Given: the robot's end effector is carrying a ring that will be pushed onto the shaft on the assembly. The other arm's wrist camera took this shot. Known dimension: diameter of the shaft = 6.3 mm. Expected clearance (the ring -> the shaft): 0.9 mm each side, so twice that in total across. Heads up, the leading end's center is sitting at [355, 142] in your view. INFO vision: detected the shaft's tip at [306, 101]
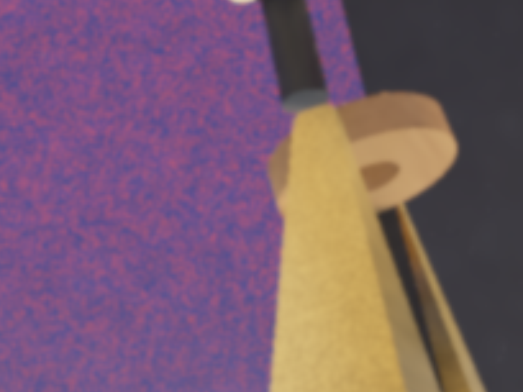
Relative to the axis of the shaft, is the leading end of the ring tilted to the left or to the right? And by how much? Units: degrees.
6° left
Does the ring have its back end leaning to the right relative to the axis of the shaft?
yes
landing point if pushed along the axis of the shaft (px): [341, 85]
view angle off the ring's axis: 66°
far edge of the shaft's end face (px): [308, 112]
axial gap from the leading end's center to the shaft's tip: 8 mm
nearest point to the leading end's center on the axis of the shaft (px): [318, 158]
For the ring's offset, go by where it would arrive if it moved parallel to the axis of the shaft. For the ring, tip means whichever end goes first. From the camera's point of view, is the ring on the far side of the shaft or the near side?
The near side
